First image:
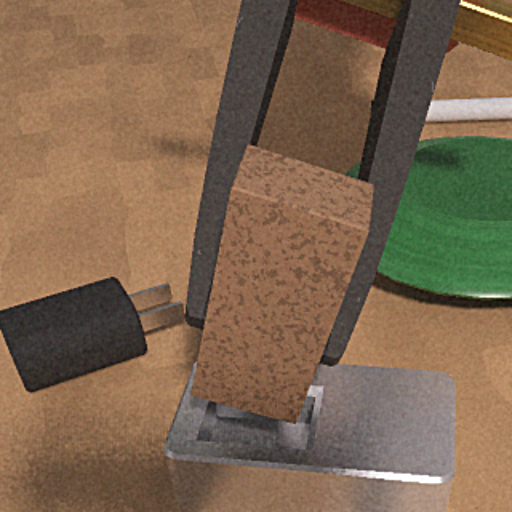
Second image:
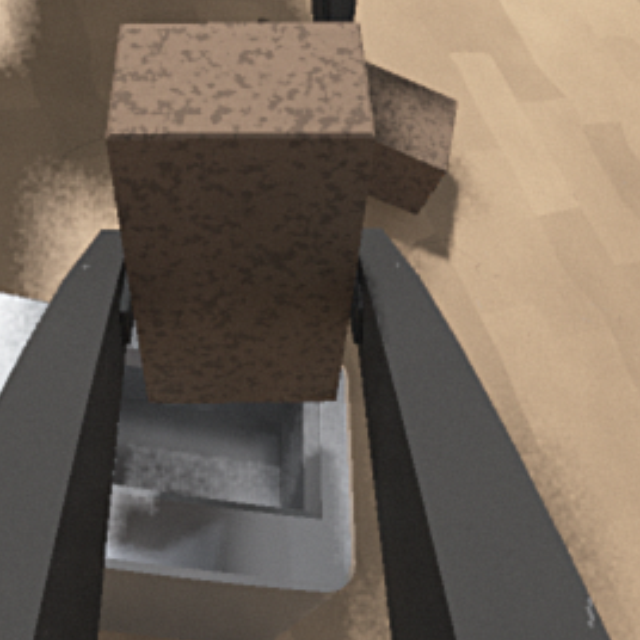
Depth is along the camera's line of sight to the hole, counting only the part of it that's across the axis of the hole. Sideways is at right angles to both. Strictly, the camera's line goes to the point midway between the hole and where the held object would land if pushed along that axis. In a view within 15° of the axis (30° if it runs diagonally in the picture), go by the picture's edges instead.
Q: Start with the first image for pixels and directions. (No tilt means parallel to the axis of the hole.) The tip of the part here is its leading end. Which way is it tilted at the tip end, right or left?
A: left
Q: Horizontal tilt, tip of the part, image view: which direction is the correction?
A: Right
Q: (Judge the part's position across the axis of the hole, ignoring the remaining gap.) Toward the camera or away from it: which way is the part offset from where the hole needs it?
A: Toward
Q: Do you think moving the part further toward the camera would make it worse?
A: Yes
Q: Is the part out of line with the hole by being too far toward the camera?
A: Yes
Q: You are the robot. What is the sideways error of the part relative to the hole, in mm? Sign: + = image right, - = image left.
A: -1.2 mm
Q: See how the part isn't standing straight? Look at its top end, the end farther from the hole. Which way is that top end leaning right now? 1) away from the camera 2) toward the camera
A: 2
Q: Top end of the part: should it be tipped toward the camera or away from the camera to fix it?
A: away
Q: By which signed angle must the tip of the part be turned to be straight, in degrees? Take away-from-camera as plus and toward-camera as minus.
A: -4°
